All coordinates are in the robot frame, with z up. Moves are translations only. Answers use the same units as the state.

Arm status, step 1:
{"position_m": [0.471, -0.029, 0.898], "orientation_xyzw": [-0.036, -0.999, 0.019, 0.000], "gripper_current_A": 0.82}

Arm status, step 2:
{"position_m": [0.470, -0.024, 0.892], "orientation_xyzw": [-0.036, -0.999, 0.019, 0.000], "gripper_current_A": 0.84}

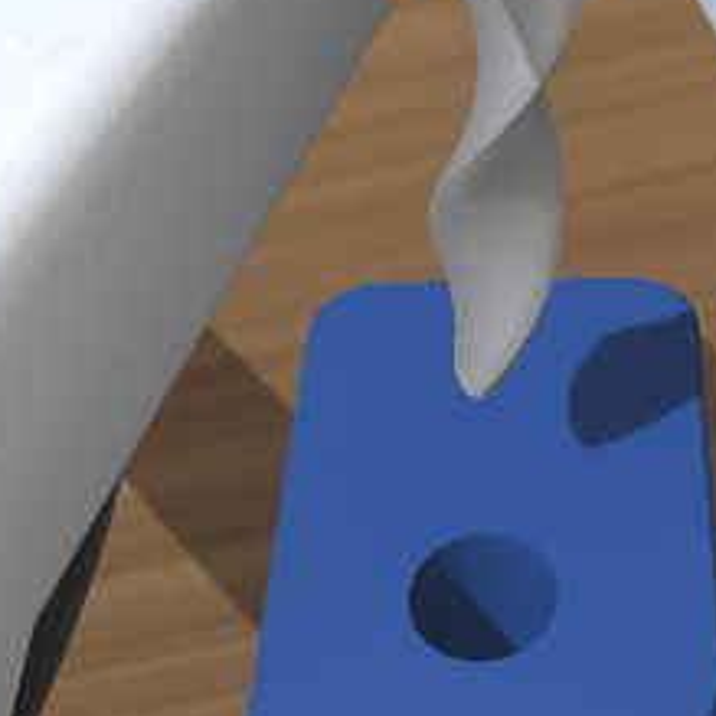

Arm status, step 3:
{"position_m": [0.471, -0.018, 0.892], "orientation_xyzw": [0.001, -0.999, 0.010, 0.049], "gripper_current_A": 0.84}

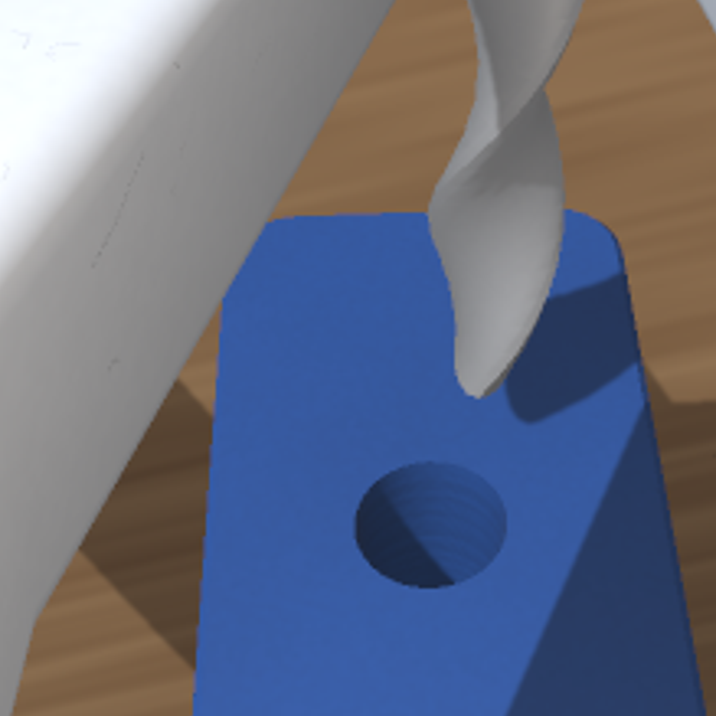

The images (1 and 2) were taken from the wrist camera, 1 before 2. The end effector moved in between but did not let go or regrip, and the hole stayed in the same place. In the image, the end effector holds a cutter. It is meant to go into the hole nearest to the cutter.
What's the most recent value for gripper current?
0.84 A
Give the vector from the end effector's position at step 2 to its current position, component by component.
[0.001, 0.006, 0.000]
